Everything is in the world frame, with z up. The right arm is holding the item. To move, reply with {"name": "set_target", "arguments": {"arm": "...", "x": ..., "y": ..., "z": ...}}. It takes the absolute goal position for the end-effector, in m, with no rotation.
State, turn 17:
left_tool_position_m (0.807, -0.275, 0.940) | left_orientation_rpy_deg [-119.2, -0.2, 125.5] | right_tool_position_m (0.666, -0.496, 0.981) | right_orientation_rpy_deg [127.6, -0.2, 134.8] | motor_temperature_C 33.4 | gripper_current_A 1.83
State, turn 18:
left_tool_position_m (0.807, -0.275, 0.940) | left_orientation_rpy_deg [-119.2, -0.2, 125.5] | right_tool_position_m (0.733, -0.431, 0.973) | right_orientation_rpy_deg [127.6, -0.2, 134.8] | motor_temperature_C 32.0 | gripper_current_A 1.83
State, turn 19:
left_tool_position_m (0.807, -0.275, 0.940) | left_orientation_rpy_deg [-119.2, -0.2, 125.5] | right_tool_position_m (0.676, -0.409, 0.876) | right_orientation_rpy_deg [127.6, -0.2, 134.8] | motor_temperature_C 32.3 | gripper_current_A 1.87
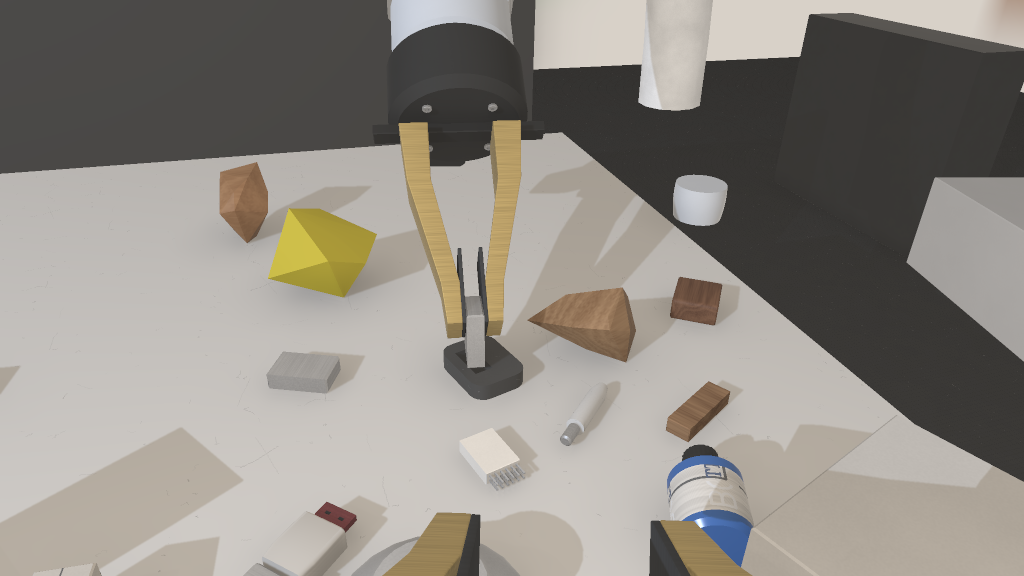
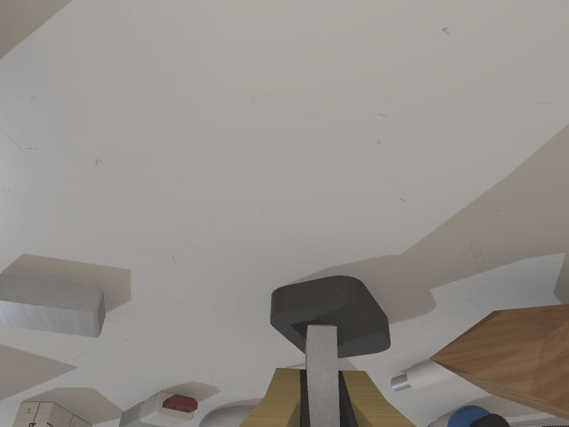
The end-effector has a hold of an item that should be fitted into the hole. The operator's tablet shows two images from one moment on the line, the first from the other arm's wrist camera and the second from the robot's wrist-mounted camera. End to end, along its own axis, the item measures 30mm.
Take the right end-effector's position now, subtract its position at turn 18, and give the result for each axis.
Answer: (-0.057, 0.022, -0.097)
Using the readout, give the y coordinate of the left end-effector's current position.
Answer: -0.275 m
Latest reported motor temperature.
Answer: 32.3 C
